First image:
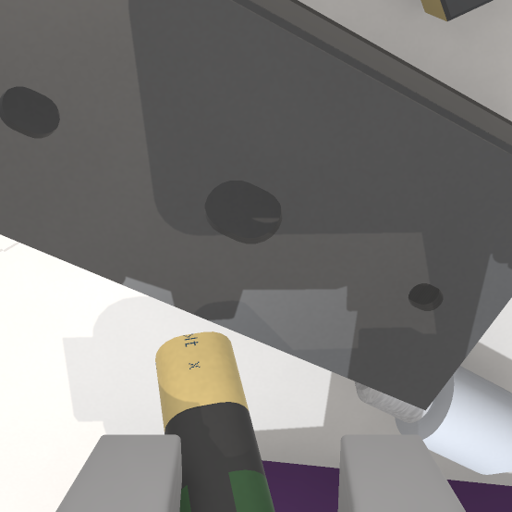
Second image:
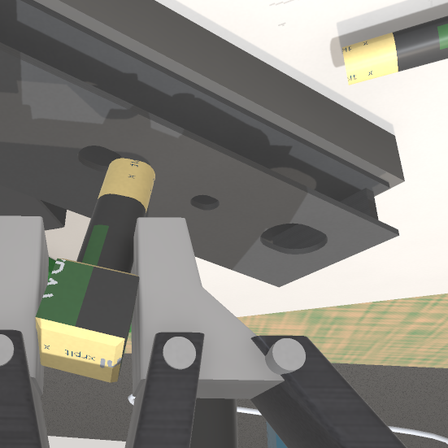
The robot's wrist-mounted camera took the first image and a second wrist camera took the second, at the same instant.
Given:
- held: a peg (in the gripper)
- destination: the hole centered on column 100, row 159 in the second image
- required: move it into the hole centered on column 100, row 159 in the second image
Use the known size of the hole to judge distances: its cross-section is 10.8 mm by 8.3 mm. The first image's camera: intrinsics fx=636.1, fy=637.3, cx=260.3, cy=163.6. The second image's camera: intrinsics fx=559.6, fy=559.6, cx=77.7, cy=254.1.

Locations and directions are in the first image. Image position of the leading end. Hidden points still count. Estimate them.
(194, 353)
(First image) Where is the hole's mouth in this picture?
(243, 212)
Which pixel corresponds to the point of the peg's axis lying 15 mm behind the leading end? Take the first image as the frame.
(215, 466)
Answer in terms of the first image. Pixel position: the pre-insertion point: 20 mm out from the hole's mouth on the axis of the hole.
(253, 294)
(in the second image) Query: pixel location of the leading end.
(131, 173)
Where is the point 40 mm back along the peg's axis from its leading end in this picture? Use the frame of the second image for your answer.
(80, 344)
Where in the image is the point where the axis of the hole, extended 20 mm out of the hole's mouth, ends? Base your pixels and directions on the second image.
(93, 234)
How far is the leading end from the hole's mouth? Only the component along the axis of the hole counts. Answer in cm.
1.27 cm
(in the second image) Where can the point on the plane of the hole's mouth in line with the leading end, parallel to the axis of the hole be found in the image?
(134, 123)
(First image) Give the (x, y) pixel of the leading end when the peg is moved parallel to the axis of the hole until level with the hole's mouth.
(196, 296)
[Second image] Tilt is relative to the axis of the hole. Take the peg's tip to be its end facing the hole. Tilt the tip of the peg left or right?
Left
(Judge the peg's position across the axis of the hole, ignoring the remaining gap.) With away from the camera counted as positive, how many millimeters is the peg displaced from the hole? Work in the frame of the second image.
-12.8 mm
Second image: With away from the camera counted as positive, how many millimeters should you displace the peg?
12.8 mm
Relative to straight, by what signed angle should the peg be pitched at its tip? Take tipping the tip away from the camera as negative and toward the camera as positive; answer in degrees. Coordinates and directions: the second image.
+12°
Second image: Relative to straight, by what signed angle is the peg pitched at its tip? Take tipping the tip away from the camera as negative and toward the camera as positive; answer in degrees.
-12°
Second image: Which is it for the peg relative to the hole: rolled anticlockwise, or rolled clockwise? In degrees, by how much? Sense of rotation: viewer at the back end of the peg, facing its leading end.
anticlockwise, 29°
